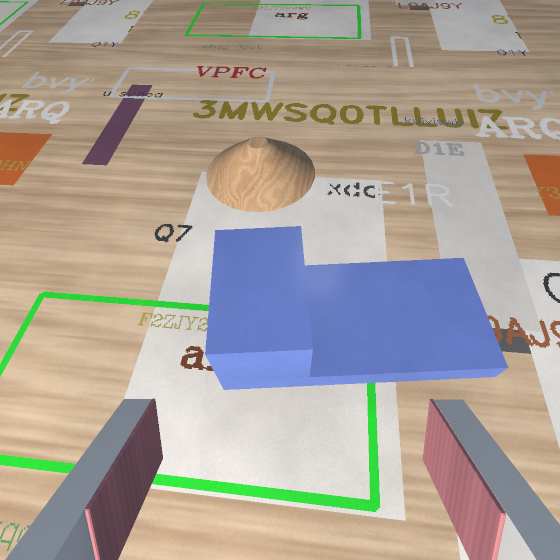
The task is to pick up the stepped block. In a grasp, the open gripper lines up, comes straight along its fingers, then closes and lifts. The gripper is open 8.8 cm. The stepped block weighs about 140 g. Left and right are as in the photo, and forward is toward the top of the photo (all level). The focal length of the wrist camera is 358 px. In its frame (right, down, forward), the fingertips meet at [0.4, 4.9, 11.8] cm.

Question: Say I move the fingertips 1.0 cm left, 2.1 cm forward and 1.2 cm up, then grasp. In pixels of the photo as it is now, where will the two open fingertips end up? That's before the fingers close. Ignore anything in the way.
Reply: [132, 357] and [393, 356]

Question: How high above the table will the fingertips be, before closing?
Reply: 4.8 cm

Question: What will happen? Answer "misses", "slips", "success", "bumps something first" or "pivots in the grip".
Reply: misses
